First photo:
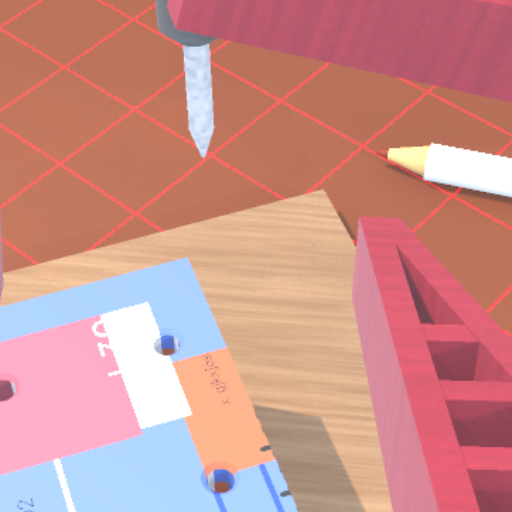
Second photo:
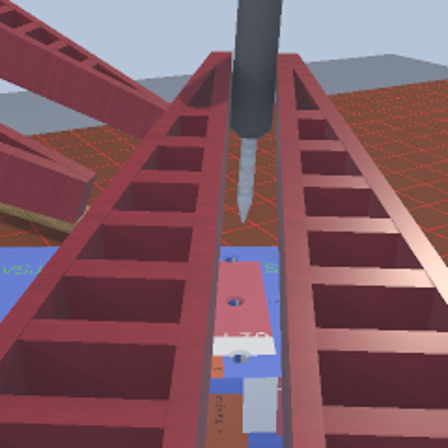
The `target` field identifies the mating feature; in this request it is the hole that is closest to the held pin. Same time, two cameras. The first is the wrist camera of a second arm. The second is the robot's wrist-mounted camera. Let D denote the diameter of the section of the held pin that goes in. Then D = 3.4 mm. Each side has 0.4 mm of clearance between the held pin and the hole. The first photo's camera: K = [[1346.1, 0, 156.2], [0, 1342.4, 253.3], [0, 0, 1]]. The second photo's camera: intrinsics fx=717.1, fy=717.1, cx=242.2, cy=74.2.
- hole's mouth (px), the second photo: (240, 356)
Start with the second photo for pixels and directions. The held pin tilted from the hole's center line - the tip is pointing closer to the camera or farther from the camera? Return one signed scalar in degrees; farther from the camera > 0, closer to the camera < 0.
0.0
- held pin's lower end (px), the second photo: (242, 222)
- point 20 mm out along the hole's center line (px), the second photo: (241, 282)
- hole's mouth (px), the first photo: (166, 342)
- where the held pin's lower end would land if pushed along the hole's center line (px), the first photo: (212, 332)
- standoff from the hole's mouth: 38.9 mm
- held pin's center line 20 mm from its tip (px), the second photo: (249, 138)
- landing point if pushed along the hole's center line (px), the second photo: (239, 374)
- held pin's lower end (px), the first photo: (203, 156)
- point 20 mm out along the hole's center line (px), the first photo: (158, 258)
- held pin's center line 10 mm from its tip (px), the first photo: (199, 99)
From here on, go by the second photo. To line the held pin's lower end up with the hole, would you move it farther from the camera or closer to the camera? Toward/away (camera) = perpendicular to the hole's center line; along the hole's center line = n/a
farther
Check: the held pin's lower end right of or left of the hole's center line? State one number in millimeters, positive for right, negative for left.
-0.1
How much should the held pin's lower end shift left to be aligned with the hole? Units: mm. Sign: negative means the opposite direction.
-0.1
